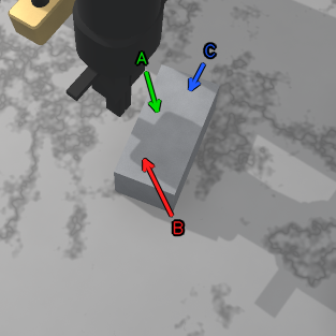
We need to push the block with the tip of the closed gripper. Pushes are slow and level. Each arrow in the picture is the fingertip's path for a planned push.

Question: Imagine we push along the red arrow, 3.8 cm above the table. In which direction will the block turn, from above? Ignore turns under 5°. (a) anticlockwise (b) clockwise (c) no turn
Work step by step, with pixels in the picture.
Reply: The push goes from (171, 215) to (144, 160).
In the picture, it goes mostly up.
The center of mass is at (167, 138). Projected to the push's height, it's at (167, 131).
The push's line passes left of the center of mass.
Pushing up, left of the center of mass, turns it clockwise.
Answer: b
